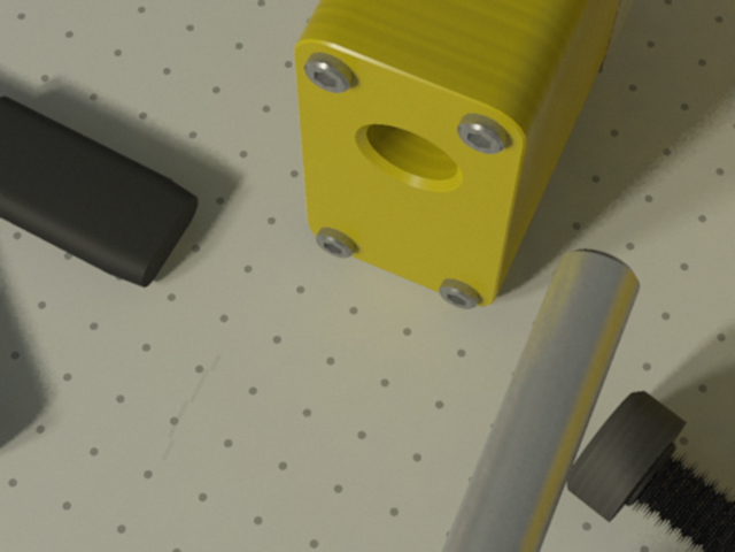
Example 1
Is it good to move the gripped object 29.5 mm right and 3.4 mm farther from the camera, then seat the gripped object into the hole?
Not yet. That move goes the wrong way. Shift the gripped object 29.5 mm left and 3.4 mm farther from the camera. Then push it straight in.
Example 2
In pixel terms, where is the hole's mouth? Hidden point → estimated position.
[408, 158]
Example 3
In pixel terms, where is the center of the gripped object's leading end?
[602, 267]
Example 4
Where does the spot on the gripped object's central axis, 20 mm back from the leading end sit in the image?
[550, 399]
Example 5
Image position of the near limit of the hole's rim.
[414, 137]
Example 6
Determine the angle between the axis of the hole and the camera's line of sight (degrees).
65.2
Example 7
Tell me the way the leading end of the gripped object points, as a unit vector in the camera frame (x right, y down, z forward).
[0.39, -0.84, 0.38]
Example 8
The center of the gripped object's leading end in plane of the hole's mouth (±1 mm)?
No
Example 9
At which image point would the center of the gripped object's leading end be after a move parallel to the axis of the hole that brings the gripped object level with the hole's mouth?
[613, 240]
